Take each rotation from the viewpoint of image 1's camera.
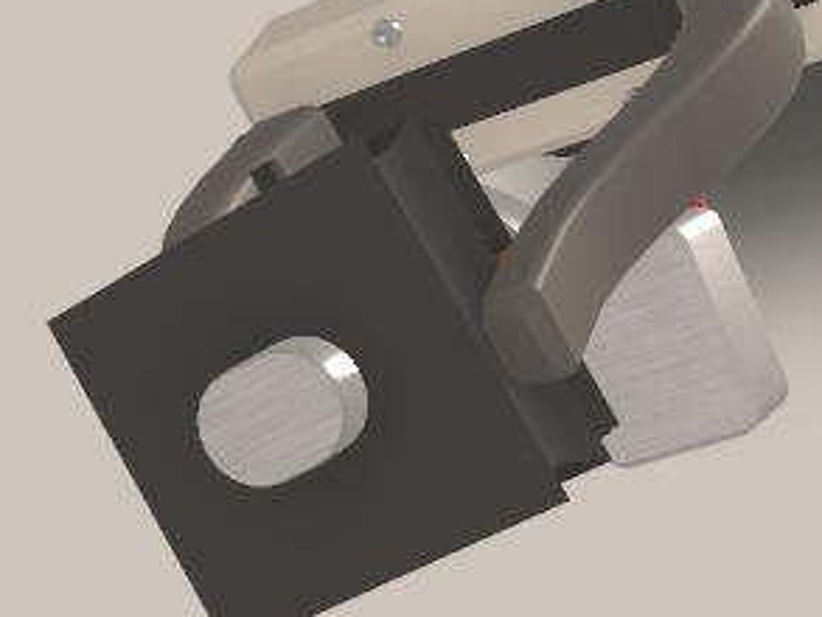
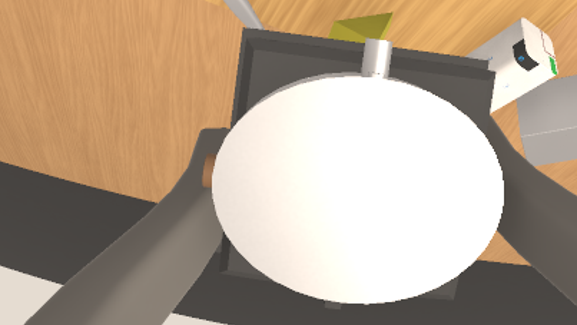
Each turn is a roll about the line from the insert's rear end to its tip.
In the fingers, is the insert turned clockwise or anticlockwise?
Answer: Anticlockwise
